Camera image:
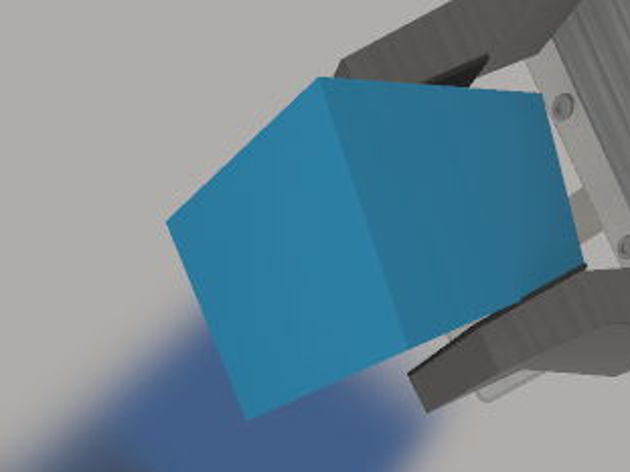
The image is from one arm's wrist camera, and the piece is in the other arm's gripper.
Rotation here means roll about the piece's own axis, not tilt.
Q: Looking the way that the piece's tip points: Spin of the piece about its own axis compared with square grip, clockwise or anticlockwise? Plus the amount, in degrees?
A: Anticlockwise, 10 degrees
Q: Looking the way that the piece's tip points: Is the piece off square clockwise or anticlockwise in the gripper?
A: Anticlockwise
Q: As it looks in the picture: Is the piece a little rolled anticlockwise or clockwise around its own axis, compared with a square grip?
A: Clockwise
